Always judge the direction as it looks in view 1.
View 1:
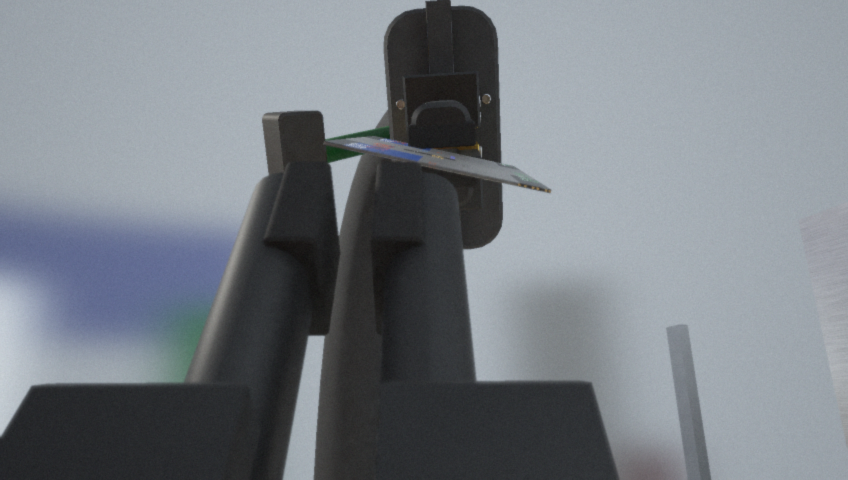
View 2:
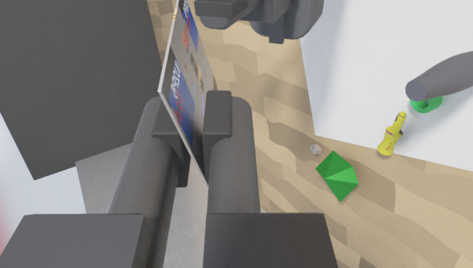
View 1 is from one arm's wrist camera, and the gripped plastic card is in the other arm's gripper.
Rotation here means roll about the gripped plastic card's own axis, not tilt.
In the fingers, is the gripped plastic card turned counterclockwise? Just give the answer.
no
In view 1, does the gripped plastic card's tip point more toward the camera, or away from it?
toward
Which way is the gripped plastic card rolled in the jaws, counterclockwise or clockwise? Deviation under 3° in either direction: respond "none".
clockwise
